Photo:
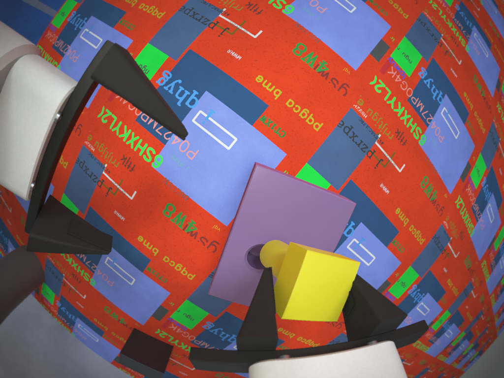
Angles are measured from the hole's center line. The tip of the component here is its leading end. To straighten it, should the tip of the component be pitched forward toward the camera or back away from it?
The tip should be pitched forward toward the camera.
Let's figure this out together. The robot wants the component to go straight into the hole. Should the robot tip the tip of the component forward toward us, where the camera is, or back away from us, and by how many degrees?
Forward toward us, 10 degrees.
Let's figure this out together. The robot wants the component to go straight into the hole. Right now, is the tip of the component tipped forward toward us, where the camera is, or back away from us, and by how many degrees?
Back away from us, 10 degrees.
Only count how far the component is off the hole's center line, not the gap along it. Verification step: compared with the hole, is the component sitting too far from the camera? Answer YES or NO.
NO
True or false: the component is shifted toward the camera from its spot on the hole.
True
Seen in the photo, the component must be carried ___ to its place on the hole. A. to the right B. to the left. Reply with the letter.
B
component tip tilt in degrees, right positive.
-16
